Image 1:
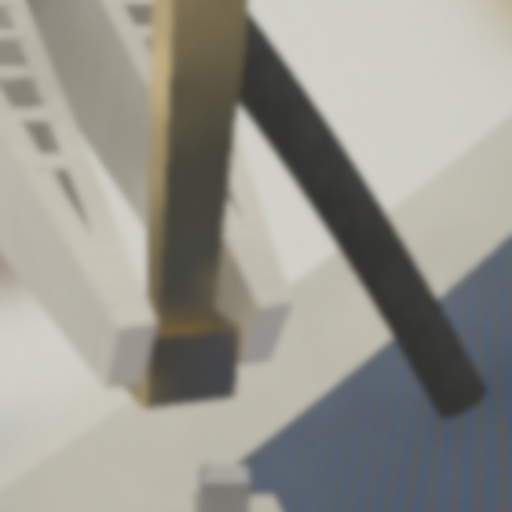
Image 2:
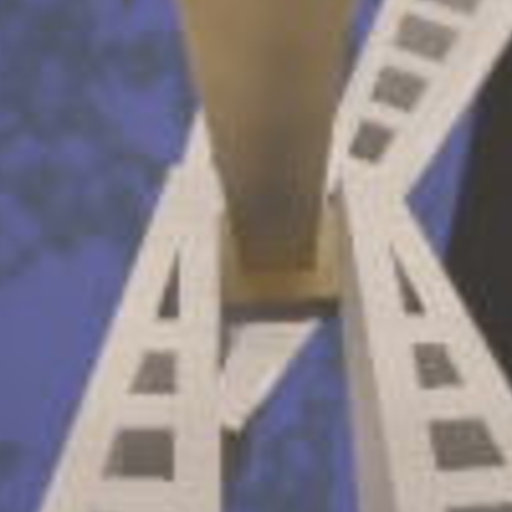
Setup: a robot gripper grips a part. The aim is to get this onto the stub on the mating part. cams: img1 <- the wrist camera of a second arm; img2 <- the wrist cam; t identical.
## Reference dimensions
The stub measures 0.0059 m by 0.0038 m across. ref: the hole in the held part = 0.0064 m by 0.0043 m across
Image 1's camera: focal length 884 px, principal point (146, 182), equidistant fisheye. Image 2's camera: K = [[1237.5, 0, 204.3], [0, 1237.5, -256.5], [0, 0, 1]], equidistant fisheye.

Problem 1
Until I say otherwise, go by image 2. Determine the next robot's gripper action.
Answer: Swing the part's rear end 4° to the right, pivoting on its leading end. Turn it 24° clockwise, as seen from its rear end. Move the part 6 mm to the left and 1 mm away from the viewer. Then push it straight on.

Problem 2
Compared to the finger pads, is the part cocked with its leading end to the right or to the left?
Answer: right
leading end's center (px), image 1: (173, 389)
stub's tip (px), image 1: (224, 467)
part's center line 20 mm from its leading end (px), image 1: (187, 209)
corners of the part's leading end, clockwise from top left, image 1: (112, 378), (201, 369), (237, 399), (142, 411)
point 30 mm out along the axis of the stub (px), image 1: (229, 210)
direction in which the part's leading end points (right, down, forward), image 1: [-0.06, 0.98, 0.17]
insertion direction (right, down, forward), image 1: [0.01, 0.98, 0.17]
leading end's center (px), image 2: (278, 280)
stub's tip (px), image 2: (216, 297)
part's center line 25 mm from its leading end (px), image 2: (273, 184)
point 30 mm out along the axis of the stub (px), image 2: (218, 200)
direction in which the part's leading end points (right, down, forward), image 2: [0.07, 0.68, 0.73]
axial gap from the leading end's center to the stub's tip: 10 mm
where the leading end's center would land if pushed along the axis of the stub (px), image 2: (273, 308)
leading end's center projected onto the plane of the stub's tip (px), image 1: (173, 473)

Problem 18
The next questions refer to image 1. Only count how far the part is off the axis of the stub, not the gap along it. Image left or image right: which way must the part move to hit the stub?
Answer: Image right
